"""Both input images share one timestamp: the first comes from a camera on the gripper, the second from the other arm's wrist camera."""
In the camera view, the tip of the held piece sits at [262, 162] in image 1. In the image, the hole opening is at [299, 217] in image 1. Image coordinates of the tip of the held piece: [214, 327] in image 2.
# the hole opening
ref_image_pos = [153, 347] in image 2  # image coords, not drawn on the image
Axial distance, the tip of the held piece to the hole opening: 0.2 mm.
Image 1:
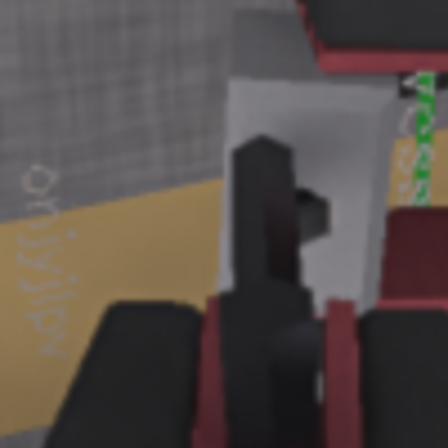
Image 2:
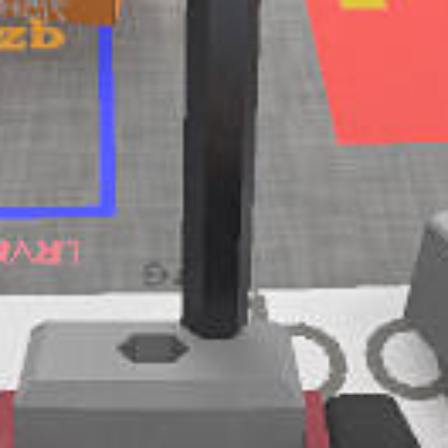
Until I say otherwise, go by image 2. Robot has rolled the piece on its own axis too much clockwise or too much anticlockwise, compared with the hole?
anticlockwise
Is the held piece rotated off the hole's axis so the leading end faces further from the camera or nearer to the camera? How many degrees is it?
further, 2 deg
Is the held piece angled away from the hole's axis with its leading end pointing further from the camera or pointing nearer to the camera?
further
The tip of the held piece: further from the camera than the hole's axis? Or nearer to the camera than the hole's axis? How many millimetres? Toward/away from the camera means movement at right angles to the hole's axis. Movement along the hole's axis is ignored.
further, 3.4 mm
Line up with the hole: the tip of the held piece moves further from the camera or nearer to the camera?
nearer
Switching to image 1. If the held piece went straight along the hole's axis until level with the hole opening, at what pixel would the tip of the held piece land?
[262, 161]
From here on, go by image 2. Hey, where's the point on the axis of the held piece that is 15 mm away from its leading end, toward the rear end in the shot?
[219, 156]
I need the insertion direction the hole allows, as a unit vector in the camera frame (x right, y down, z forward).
[0.00, 0.97, 0.25]
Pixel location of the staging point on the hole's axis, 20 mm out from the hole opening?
[152, 107]
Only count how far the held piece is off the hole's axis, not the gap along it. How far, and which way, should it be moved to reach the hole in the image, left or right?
5.0 mm left
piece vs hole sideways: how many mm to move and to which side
5.0 mm, left
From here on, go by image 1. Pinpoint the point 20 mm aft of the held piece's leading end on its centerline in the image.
[268, 295]
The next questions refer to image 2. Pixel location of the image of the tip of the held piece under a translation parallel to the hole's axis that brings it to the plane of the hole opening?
[214, 328]
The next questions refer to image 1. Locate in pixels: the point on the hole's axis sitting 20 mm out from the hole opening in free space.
[300, 357]
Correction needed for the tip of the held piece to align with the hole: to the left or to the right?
right
